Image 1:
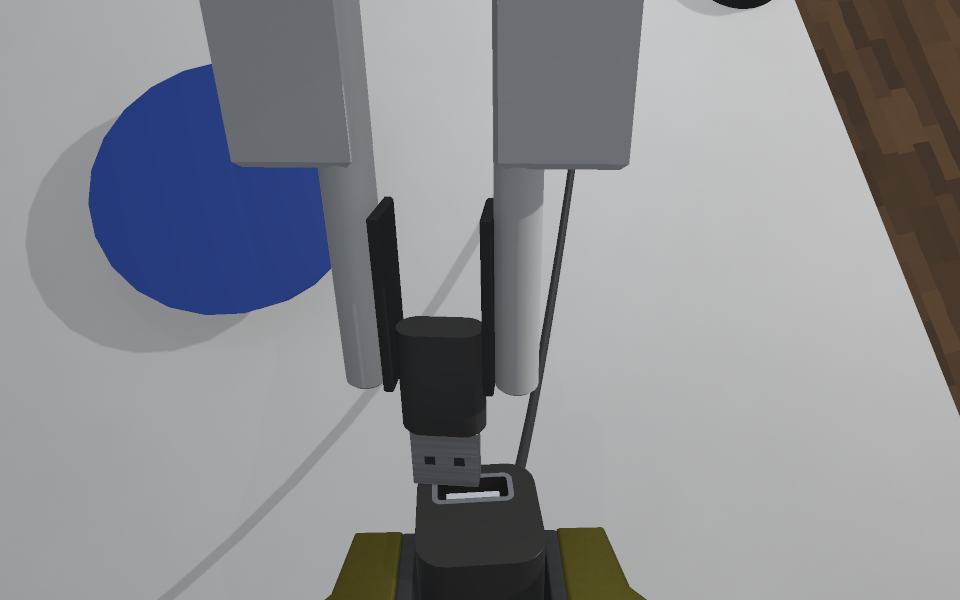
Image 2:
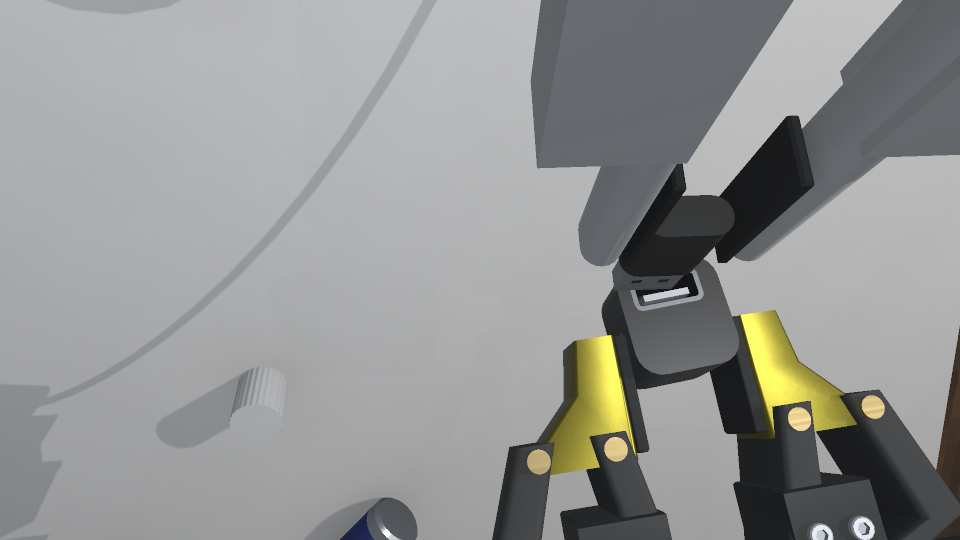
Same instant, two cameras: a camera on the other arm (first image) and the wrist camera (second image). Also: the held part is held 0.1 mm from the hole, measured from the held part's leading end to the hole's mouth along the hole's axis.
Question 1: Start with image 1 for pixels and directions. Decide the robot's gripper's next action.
Twist the held part 9.3° anticlockwise, as seen from its rear end. Shift the held part 4 mm to the right and 3 mm nearer to the camera. Then guide it straight in.
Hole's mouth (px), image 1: (472, 488)
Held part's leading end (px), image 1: (447, 477)
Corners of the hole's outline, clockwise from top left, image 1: (437, 480), (506, 476), (509, 496), (437, 500)
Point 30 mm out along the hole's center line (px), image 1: (467, 343)
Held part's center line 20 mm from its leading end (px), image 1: (442, 386)
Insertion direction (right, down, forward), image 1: [0.02, 0.91, 0.42]
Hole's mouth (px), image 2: (666, 289)
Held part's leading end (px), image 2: (641, 279)
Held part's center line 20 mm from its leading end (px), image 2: (668, 243)
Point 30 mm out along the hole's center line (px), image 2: (717, 231)
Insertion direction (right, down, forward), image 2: [0.00, 0.34, 0.94]
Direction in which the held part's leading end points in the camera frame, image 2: [0.00, 0.34, 0.94]
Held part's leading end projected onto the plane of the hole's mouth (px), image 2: (641, 280)
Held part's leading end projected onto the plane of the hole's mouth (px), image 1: (447, 478)
